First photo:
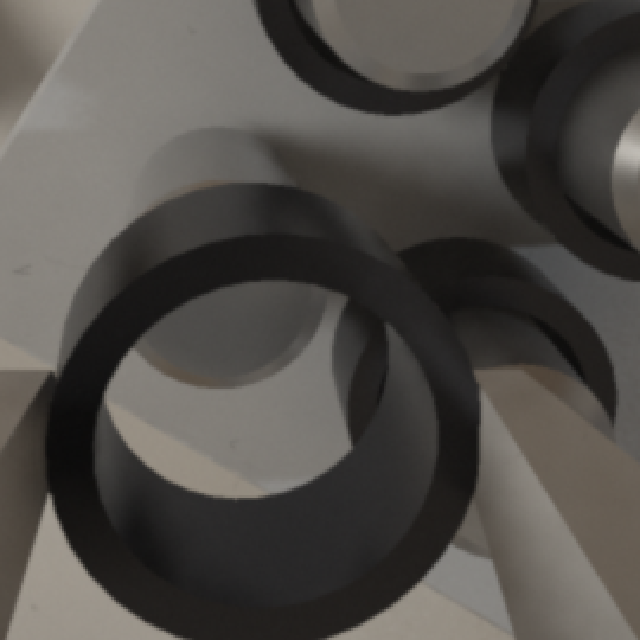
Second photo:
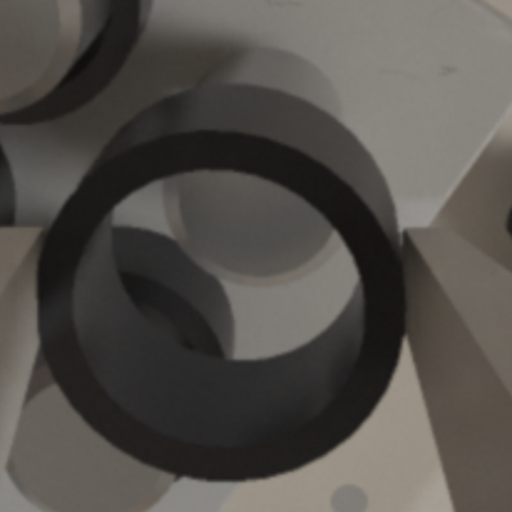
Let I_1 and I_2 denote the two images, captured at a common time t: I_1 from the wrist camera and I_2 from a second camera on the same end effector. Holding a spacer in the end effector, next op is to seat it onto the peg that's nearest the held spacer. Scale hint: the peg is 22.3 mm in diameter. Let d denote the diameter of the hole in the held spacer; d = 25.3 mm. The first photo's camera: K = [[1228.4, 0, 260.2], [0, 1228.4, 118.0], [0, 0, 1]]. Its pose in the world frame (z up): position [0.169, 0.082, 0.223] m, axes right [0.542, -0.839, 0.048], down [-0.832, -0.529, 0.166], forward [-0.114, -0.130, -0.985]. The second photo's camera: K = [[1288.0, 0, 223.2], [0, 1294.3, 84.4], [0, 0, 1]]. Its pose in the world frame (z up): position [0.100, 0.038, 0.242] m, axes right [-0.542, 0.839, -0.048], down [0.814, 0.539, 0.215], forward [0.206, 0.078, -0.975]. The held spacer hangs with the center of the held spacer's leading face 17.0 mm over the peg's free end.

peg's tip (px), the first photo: (221, 291)
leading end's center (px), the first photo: (246, 362)
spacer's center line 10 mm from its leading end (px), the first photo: (257, 406)
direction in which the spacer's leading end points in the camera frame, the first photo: [-0.10, -0.16, 0.98]
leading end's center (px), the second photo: (236, 241)
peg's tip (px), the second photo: (259, 200)
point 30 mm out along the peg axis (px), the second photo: (252, 301)
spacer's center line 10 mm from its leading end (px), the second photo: (226, 278)
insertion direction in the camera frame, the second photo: [0.05, -0.22, 0.98]
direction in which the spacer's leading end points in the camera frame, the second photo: [0.10, -0.22, 0.97]
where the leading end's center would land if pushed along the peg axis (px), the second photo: (242, 191)
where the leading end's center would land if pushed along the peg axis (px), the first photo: (240, 301)
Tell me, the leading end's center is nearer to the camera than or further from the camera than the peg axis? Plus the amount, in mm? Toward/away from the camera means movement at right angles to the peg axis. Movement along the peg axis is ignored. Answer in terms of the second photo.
0.9 mm nearer
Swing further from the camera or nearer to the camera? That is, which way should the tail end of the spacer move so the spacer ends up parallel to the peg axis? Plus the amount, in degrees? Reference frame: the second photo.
1° nearer
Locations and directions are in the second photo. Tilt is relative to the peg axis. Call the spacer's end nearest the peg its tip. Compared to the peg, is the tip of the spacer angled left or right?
Right.
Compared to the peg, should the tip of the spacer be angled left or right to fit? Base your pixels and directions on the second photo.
Left.
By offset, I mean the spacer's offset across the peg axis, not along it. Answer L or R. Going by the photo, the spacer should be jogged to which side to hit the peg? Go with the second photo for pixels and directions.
R
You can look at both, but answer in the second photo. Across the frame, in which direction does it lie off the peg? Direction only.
left
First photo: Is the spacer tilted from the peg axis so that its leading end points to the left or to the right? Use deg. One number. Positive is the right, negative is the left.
-3
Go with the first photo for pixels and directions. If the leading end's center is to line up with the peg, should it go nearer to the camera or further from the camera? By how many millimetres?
1.2 mm nearer
